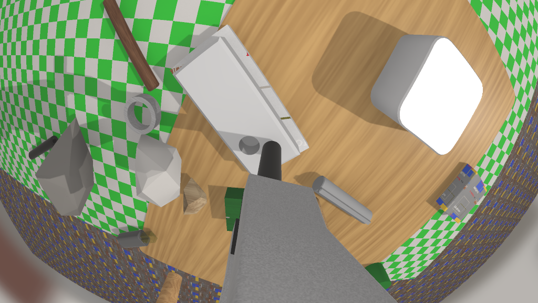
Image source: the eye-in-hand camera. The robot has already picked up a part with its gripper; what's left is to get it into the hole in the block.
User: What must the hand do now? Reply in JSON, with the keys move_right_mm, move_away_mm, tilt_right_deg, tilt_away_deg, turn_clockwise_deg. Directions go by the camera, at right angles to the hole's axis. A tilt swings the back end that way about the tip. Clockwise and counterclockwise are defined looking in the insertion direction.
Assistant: {"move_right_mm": -13.1, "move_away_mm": 0.2, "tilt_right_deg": 3, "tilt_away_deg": 3, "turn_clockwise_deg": 0}
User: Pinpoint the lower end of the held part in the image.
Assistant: [271, 149]
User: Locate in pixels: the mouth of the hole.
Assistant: [249, 145]
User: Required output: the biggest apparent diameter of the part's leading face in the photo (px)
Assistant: 19 px
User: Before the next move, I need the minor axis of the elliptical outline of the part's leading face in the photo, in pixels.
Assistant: 17 px
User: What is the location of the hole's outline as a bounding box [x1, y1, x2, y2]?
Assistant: [238, 136, 259, 154]
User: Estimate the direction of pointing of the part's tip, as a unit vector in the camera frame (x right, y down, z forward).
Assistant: [0.05, -0.42, 0.91]
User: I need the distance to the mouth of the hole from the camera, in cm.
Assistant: 12.6 cm
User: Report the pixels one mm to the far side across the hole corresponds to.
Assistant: 1.5
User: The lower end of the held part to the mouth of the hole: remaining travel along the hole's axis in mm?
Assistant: 2.6 mm
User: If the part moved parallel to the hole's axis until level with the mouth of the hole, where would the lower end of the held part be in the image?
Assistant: [271, 147]
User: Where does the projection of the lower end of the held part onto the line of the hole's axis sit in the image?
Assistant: [248, 147]
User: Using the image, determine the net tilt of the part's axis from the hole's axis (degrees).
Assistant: 4°
